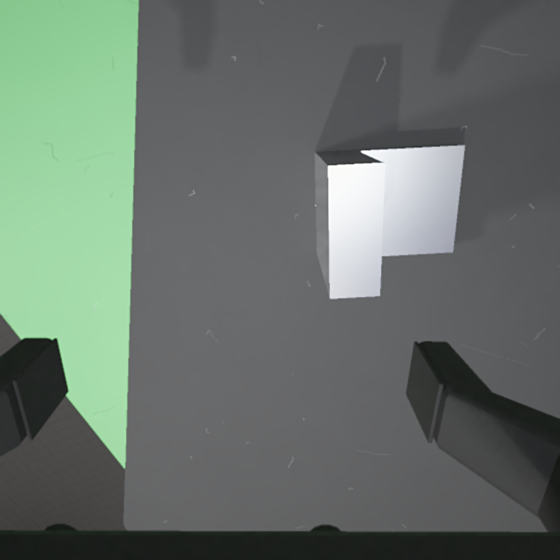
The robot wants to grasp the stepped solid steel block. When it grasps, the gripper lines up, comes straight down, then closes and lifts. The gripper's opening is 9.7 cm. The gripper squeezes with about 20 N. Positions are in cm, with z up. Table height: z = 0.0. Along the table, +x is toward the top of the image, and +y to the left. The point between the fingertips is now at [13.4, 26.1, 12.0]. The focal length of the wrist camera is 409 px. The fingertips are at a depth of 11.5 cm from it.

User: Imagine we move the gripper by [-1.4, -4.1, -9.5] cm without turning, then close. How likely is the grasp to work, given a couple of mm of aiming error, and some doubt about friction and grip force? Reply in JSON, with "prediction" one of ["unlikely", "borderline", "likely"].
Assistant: {"prediction": "borderline"}

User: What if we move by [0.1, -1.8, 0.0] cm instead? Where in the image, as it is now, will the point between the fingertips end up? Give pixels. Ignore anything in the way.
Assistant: [302, 364]

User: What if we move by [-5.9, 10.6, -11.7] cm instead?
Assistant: [80, 339]
